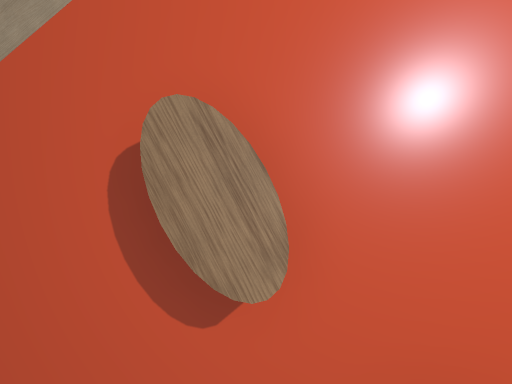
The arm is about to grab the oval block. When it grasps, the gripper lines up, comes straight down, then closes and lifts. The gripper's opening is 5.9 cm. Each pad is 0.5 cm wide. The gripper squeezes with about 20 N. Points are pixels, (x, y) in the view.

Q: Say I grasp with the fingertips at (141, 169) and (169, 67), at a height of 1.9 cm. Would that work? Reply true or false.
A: false
